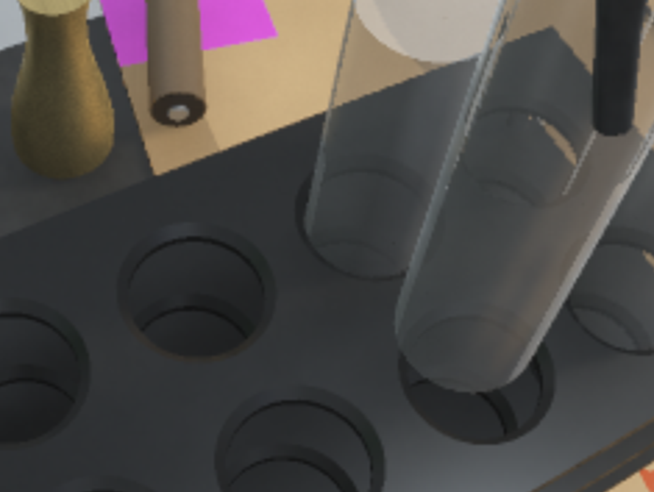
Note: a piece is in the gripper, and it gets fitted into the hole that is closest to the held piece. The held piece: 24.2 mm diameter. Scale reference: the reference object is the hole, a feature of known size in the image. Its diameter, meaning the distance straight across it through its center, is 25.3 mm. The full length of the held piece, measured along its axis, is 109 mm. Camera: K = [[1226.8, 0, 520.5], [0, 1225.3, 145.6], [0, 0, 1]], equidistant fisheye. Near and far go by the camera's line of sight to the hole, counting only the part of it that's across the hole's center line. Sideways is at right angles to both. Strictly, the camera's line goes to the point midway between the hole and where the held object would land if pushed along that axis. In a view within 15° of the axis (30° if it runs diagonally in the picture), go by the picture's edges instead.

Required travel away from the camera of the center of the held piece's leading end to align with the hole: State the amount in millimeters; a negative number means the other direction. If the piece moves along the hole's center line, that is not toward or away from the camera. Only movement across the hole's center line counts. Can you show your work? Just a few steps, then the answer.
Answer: Tip at (464, 329), hole at (478, 371)
Gap along the axis ≈ 16.6 mm
Pushed straight in, it lands at (444, 372)
Its miss has a component of 15.6 px closer to the camera
Scale that way ≈ 4.82 px/mm
Offset = 15.6 / 4.82 = 3.2 mm
=> 3.2

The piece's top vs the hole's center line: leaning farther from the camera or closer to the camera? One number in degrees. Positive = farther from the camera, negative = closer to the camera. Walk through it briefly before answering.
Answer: If it were straight, the piece would be seen about 31° from end-on
It's seen about 29° from end-on
Its top leans 31 - 29 = 2° closer to the camera, so its tip points farther from the camera
=> -2

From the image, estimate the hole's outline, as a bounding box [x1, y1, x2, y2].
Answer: [409, 310, 545, 434]

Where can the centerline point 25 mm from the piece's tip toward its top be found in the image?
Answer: (497, 255)

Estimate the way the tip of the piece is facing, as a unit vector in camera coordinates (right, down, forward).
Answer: [-0.24, 0.57, 0.79]

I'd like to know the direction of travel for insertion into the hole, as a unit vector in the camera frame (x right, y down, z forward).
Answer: [-0.25, 0.59, 0.77]

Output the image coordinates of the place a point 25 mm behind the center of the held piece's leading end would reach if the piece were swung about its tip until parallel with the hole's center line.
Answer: (499, 252)
